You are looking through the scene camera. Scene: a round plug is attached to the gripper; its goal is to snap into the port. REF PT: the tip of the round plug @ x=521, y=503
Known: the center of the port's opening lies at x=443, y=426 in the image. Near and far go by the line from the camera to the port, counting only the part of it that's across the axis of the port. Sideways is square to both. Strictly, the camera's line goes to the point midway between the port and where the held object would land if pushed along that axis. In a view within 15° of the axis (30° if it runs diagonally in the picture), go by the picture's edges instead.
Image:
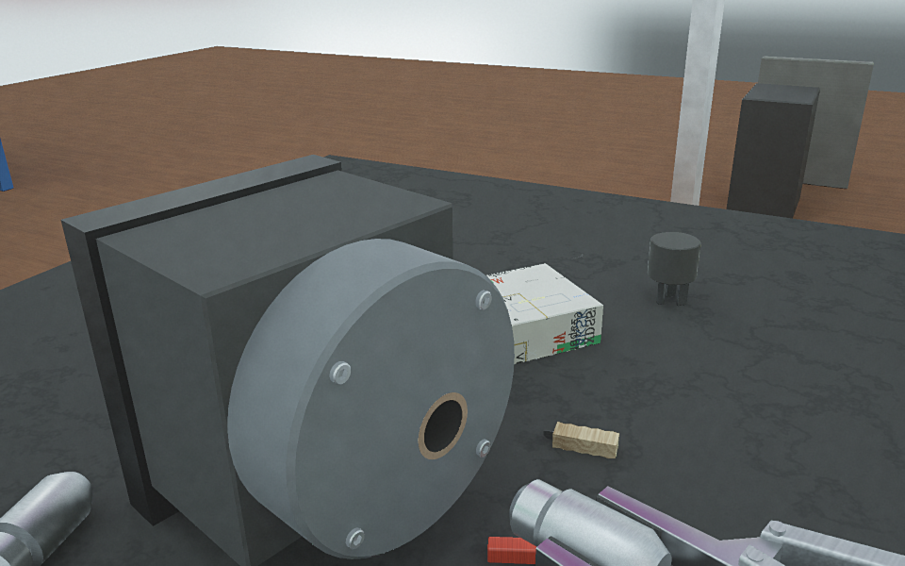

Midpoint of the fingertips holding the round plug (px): x=572, y=529
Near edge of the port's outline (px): x=429, y=417
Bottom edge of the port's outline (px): x=430, y=451
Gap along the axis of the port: 33.6 mm
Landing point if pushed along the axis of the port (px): x=444, y=459
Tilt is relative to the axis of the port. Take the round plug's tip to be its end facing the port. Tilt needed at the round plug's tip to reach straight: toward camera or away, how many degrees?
Away, 2°
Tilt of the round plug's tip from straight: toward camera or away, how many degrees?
Toward, 2°
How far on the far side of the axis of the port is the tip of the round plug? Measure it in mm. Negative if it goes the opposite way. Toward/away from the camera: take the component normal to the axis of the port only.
10.4
